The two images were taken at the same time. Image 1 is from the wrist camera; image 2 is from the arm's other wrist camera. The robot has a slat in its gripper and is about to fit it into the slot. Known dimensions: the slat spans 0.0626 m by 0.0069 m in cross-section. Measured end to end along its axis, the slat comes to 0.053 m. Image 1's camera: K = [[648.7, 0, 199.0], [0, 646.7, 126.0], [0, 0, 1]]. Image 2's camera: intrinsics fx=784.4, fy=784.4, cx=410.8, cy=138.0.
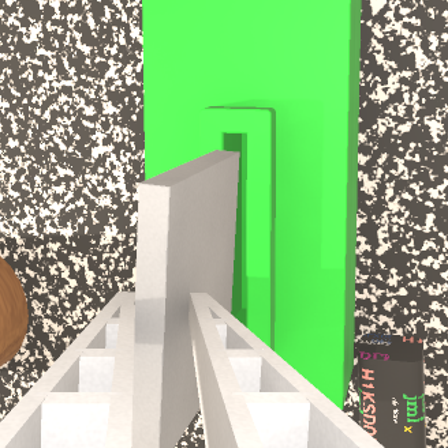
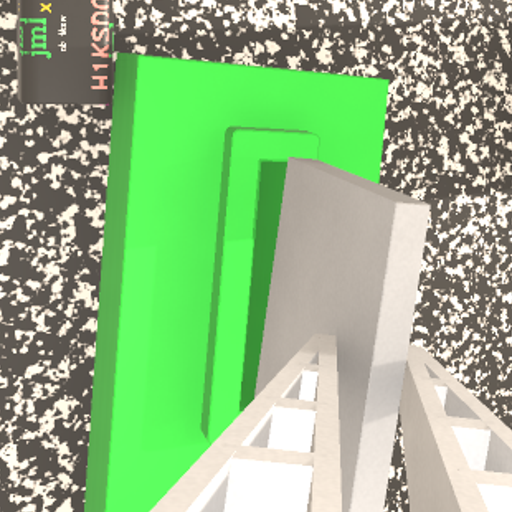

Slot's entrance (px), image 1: (234, 235)
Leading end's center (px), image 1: (222, 258)
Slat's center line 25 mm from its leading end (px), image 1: (193, 287)
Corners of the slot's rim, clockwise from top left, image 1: (222, 133), (246, 134), (246, 336), (223, 333)
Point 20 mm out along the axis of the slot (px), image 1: (214, 255)
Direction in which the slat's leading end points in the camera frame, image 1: [0.33, -0.10, 0.94]
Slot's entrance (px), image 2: (264, 288)
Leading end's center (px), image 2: (283, 290)
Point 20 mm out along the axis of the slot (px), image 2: (293, 313)
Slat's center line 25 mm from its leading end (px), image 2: (325, 326)
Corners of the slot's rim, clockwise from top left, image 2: (261, 161), (290, 162), (268, 409), (239, 412)
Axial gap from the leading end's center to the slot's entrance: 12.7 mm
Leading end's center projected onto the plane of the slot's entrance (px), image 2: (265, 275)
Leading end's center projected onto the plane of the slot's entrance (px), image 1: (234, 245)

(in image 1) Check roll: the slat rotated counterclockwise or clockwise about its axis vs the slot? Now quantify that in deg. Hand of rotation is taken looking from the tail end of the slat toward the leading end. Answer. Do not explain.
3° clockwise

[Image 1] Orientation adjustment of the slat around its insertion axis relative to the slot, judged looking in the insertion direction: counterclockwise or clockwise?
counterclockwise

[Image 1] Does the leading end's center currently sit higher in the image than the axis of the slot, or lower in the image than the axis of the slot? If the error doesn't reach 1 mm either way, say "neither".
Lower

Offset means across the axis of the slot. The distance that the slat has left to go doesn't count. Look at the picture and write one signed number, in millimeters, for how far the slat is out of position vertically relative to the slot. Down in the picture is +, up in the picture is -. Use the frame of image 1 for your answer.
+3.1 mm

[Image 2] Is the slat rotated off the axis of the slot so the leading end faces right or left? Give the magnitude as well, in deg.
0°
